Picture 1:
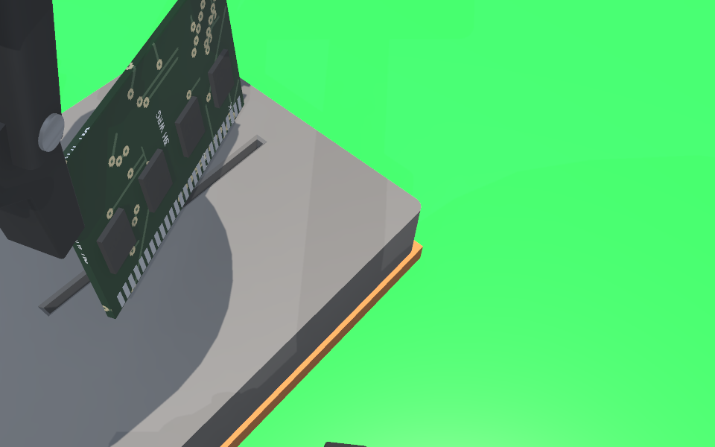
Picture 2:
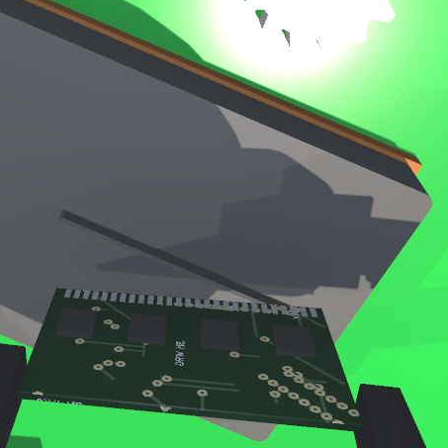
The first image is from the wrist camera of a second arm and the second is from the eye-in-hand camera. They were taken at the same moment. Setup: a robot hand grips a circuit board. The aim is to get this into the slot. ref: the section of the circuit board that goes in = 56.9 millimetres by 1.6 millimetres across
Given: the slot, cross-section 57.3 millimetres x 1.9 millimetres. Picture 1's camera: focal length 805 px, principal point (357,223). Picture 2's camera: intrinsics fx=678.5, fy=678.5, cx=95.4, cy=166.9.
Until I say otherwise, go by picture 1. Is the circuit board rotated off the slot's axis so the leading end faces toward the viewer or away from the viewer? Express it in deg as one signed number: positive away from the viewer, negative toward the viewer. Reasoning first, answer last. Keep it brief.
Leading end at (183,200)
30 mm back along its center line: (150,86)
If it were straight, that would be at (163,92)
The difference has a component of 8.7 px away from the viewer
At about 4.3 px/mm, that's 8.7 / 4.3 = 2.0 mm
Its tail end leans asin(2.0 / 30) = 4° that way, so its leading end points toward the viewer
Final answer: -4

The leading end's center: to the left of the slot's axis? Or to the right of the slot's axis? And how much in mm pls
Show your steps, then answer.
Leading end at (183,200), slot at (161,217)
Gap along the axis ≈ 6.4 mm
Pushed straight in, it lands at (186,219)
Its miss has a component of 24.0 px to the right
Scale that way ≈ 5.03 px/mm
Offset = 24.0 / 5.03 = 4.8 mm
Final answer: right, 4.8 mm

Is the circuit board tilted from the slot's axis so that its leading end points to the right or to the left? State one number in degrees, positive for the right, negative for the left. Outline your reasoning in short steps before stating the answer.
Leading end at (183,200)
30 mm back along its center line: (150,86)
If it were straight, that would be at (163,92)
The difference has a component of 11.6 px to the left
At about 6.11 px/mm, that's 11.6 / 6.11 = 1.9 mm
Its tail end leans asin(1.9 / 30) = 4° that way, so its leading end points to the right
Final answer: +4

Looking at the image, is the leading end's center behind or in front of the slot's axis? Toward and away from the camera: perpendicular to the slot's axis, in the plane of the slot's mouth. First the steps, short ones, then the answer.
Picture 1: leading end at (183,200), slot at (161,217)
Picture 2: leading end at (185,300), slot at (181,265)
Let g be the gap along the axis, d the offset away from picture 1's camera, and s the offset to the right in picture 1
s ≈ 4.8 mm
In picture 1 it looks 2.4 mm out along the axis: 0.6 g + 0.8 d - 0.02 s = 2.4
In picture 2 it looks 7.5 mm out along the axis: 0.53 g - 0.5 d + 0.69 s = 7.5
Solving: g = 6.4 mm, d = -1.6 mm
Final answer: in front

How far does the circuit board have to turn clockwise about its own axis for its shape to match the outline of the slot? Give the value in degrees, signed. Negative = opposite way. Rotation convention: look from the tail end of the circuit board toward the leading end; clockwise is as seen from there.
+21

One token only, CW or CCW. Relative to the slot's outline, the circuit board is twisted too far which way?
CCW

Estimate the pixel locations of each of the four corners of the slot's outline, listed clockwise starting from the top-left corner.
(45,304), (255,138), (261,143), (51,310)

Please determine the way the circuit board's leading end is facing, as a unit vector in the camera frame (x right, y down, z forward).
[0.01, 0.61, 0.79]

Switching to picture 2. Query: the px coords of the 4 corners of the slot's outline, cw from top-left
(67,212), (298,310), (294,317), (64,219)

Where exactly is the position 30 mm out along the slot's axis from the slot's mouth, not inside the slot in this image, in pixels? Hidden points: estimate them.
(175,352)

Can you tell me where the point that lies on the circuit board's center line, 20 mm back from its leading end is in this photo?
(185,353)

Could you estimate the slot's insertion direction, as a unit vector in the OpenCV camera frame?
[0.15, -0.40, 0.90]

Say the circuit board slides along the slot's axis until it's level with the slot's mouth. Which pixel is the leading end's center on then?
(186,284)

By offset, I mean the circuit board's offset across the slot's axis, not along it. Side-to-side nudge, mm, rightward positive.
-1.4 mm

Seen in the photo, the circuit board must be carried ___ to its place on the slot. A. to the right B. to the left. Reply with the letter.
B

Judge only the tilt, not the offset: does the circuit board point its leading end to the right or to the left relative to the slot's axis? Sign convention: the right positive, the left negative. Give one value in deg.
-1
